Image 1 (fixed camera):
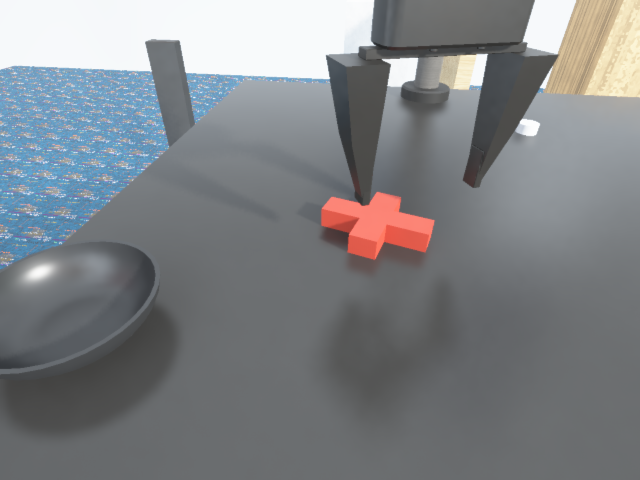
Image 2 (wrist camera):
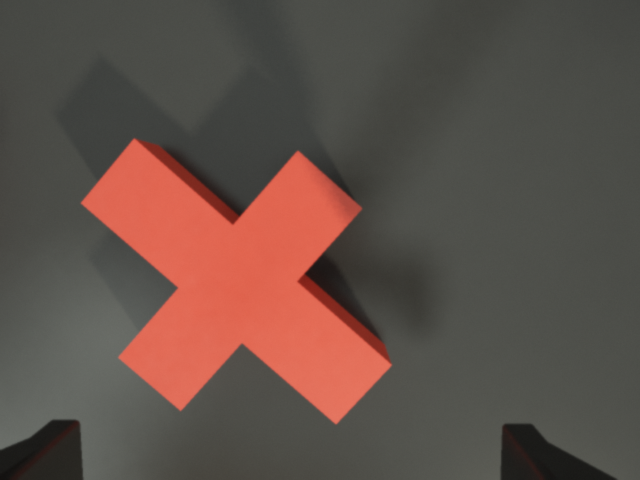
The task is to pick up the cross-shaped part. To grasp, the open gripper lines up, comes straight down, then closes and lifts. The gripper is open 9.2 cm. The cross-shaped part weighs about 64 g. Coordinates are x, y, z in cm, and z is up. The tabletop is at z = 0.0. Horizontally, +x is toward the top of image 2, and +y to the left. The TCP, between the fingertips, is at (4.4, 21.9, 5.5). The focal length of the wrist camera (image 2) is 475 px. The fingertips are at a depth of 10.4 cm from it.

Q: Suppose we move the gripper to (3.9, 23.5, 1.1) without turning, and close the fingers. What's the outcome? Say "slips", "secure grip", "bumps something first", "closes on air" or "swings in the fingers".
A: slips

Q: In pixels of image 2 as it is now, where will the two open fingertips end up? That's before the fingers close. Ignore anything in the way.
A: (107, 390) and (398, 392)
